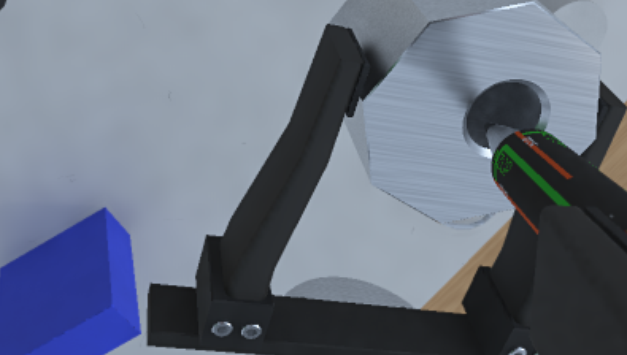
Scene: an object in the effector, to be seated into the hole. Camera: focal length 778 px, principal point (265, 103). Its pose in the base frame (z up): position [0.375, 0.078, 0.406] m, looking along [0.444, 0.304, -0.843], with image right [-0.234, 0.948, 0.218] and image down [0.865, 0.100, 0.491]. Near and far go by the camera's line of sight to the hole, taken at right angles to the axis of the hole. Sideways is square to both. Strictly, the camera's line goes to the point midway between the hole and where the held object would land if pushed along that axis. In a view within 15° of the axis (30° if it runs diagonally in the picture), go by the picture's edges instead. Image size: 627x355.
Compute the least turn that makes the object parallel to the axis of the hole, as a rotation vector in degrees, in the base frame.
[-12, 14, 1]

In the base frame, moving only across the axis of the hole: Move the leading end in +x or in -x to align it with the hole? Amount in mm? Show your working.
Move right ≈ 4.3 mm, along [-0.79, 0.61, 0.06]
Move away from the camera ≈ 2.2 mm, along [0.61, 0.79, 0.08]
x: 4.3 × -0.79 + 2.2 × 0.61 = -2.1 mm
Answer: -x, 2.1 mm

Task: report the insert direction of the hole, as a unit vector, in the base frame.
[0.01, 0.10, -1.00]

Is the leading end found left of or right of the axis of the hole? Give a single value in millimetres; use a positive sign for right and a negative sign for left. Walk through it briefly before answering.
Leading end at (487, 125), hole at (506, 119)
Gap along the axis ≈ 0.4 mm
Pushed straight in, it lands at (486, 124)
Its miss has a component of 18.7 px left
Scale that way ≈ 4.32 px/mm
Offset = 18.7 / 4.32 = 4.3 mm
Answer: -4.3

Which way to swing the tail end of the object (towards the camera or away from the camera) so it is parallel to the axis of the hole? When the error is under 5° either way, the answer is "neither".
Away

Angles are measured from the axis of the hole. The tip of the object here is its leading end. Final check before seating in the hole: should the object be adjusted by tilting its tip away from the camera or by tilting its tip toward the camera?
It should be adjusted by tilting its tip 18° toward the camera.
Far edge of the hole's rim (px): (525, 144)
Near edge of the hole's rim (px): (487, 94)
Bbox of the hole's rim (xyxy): [468, 85, 544, 152]
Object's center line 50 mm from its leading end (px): (560, 195)
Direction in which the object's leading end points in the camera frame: [0.02, -0.21, 0.98]
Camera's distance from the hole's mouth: 19.3 cm
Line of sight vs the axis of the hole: 38°
